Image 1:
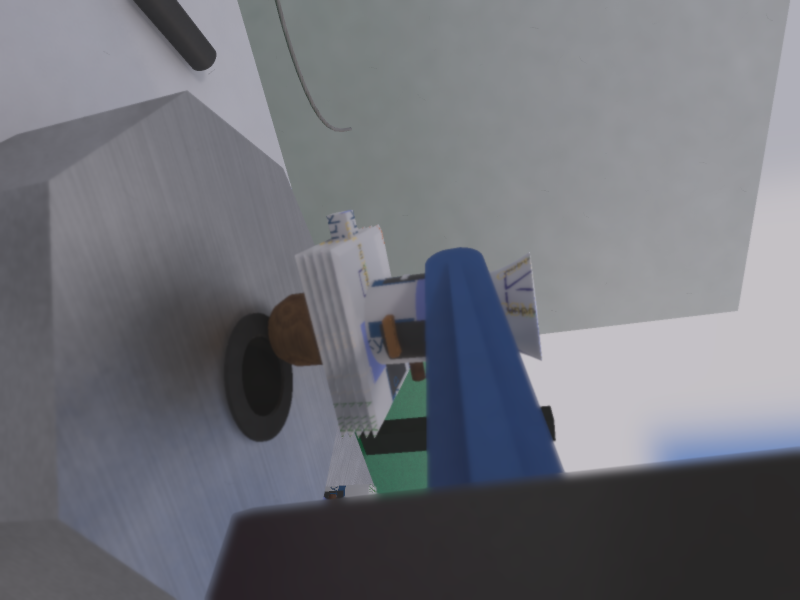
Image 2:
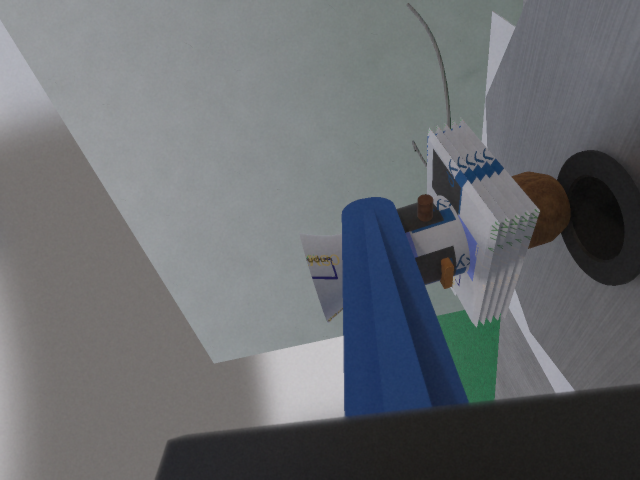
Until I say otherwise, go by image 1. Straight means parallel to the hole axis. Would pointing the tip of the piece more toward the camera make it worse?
No

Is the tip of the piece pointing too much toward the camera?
No

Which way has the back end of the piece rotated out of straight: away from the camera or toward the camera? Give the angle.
Toward the camera, 6°

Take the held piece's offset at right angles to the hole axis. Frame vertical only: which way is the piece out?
Toward the top

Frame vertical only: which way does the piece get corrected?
Toward the bottom

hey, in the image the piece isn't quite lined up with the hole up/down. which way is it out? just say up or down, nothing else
up

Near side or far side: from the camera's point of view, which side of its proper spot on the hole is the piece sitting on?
Far side

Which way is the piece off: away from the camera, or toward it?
away

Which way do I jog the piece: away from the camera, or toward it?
toward

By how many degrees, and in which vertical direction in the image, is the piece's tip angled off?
2° up
